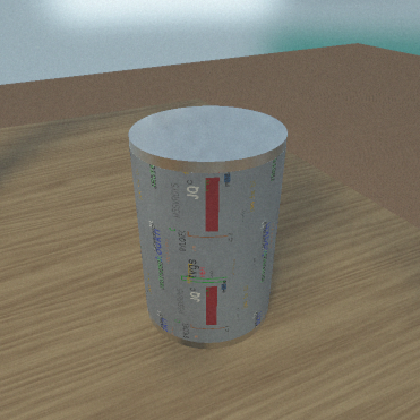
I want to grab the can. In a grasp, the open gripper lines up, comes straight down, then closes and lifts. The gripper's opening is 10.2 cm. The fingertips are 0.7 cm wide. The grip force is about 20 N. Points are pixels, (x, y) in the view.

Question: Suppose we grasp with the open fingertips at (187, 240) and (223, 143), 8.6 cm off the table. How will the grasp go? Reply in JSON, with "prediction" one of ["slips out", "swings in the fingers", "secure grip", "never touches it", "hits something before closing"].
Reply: {"prediction": "secure grip"}
